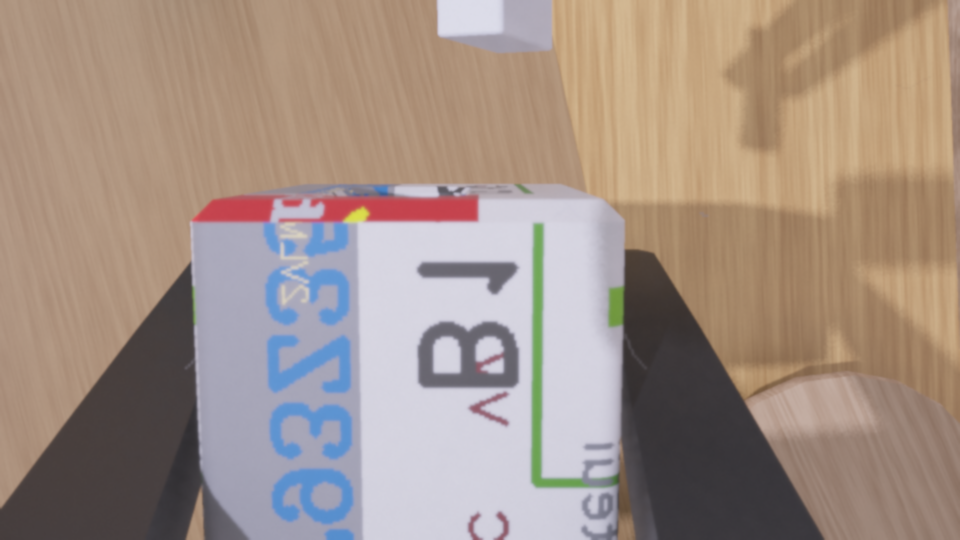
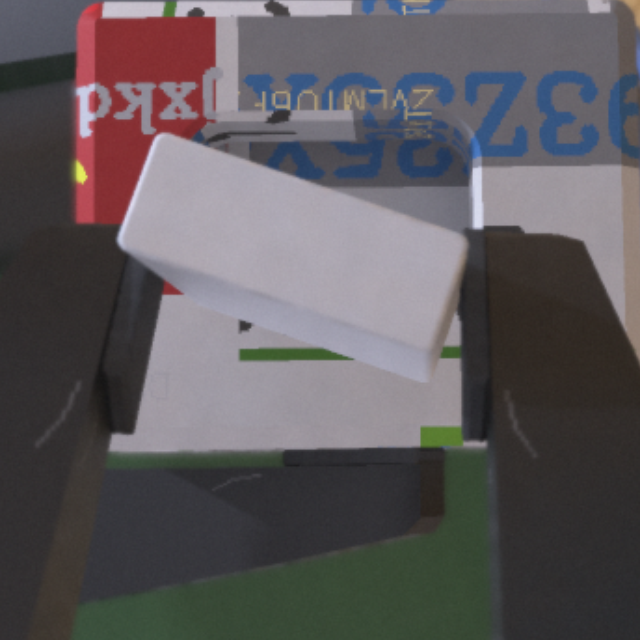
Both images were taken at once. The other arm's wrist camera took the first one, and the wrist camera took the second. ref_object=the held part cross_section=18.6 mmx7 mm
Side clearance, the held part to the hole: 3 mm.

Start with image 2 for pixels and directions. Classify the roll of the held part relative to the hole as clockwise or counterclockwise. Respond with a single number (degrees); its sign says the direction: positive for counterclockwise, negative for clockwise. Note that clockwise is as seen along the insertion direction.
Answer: -20
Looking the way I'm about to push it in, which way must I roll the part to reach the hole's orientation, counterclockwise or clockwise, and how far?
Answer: Counterclockwise, 20°.
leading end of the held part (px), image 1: (499, 44)
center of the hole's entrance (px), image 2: (327, 194)
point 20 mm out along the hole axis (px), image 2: (314, 150)
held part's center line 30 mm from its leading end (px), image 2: (294, 244)
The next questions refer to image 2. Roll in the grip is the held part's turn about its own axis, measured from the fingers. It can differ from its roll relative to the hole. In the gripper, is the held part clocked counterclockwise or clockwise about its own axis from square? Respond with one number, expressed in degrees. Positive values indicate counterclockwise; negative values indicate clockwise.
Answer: -18
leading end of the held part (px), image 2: (326, 299)
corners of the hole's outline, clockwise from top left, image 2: (180, 120), (472, 116), (474, 269), (180, 273)
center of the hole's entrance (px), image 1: (404, 190)
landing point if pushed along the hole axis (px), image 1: (498, 190)
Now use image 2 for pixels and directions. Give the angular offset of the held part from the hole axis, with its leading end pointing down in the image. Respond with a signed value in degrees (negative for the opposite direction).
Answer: 0
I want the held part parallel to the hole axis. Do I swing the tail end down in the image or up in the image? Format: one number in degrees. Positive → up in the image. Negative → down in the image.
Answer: 0
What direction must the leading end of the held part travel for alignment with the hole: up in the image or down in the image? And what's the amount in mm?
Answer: up, 10.4 mm
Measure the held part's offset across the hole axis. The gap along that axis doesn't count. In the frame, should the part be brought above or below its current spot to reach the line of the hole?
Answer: Above
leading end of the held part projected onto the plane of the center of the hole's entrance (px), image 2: (335, 318)
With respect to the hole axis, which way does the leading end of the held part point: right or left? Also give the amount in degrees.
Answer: right, 1 degree
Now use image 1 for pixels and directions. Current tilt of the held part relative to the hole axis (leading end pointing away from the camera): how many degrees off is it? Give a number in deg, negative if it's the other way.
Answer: +1
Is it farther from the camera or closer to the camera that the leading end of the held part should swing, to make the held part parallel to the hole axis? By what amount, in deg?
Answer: closer, 1 degree
